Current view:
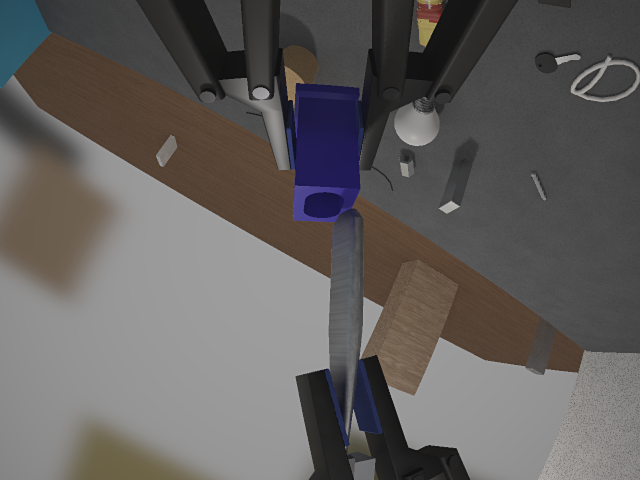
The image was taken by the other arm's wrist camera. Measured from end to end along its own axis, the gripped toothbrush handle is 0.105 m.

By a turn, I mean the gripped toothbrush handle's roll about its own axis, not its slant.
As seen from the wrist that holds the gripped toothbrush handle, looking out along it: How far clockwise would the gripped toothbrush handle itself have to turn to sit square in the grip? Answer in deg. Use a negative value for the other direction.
-10
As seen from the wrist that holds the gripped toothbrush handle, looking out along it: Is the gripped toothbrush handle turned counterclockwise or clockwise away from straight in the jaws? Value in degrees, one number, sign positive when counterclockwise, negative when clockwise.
-10
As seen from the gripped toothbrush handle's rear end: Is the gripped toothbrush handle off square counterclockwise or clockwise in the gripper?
clockwise
